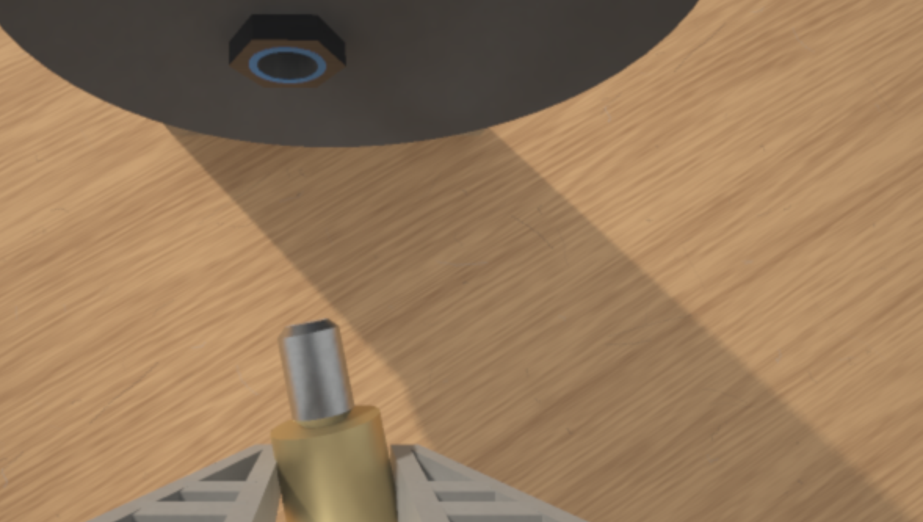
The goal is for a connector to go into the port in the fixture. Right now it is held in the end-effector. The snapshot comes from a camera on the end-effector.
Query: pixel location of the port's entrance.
(287, 66)

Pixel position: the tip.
(306, 322)

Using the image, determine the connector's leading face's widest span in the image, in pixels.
44

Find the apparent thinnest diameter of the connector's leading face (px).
2

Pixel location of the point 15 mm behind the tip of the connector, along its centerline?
(326, 428)

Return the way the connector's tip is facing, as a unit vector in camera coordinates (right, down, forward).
[-0.20, -0.98, 0.09]

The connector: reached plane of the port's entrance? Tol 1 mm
No

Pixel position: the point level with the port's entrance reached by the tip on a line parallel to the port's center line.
(304, 54)

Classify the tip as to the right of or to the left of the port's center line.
Right

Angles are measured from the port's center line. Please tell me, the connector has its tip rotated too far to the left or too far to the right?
Too far to the left.

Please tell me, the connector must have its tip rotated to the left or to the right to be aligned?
To the right.

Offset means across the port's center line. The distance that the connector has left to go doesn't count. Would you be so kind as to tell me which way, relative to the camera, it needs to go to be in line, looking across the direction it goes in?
Away from the camera

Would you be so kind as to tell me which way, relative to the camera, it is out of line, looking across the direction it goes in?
Toward the camera
